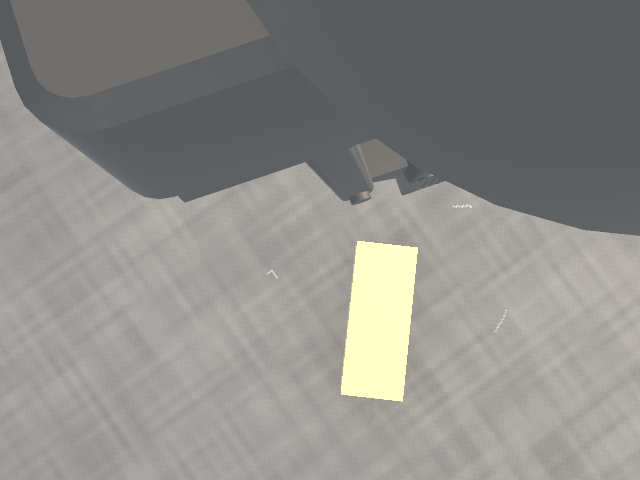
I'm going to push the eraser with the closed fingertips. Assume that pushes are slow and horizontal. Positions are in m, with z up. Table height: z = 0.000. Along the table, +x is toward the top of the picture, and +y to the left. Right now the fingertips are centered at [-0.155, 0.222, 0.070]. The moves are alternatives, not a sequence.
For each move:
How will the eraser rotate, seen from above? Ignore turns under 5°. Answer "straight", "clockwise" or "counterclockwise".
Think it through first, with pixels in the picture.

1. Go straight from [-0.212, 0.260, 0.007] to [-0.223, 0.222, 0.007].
Center of mass: [378, 320]
Path: [286, 373] to [398, 405]
Looking along the push, its line passes 0.025 m right of the center of mass.
Pushing on the right turns it counterclockwise.
Answer: counterclockwise

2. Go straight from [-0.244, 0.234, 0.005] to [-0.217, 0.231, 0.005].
Center of mass: [378, 320]
Path: [363, 469] to [371, 385]
The line of the push goes through the center of mass.
That leaves almost no lever to turn it.
Answer: straight

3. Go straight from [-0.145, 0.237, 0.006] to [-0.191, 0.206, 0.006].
Center of mass: [378, 320]
Path: [354, 174] to [446, 307]
Looking along the push, its line passes 0.021 m left of the center of mass.
Pushing on the left turns it clockwise.
Answer: clockwise

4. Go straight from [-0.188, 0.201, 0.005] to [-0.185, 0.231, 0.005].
Center of mass: [378, 320]
Path: [458, 300] to [370, 292]
Looking along the push, its line passes 0.009 m right of the center of mass.
Pushing on the right turns it counterclockwise.
Answer: counterclockwise

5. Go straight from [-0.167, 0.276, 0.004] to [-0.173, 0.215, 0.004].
Center of mass: [378, 320]
Path: [238, 237] to [417, 257]
Looking along the push, its line passes 0.023 m left of the center of mass.
Pushing on the left turns it clockwise.
Answer: clockwise

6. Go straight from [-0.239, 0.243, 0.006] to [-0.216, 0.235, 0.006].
Center of mass: [378, 320]
Path: [336, 453] to [358, 384]
The line of the push goes through the center of mass.
That leaves almost no lever to turn it.
Answer: straight

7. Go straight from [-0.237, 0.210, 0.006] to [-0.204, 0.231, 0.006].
Center of mass: [378, 320]
Path: [436, 450] to [373, 347]
Looking along the push, its line passes 0.006 m left of the center of mass.
Pushing on the left turns it clockwise.
Answer: clockwise

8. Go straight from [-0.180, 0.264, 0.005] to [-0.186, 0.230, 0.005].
Center of mass: [378, 320]
Path: [273, 275] to [373, 294]
Looking along the push, its line passes 0.008 m left of the center of mass.
Pushing on the left turns it clockwise.
Answer: clockwise
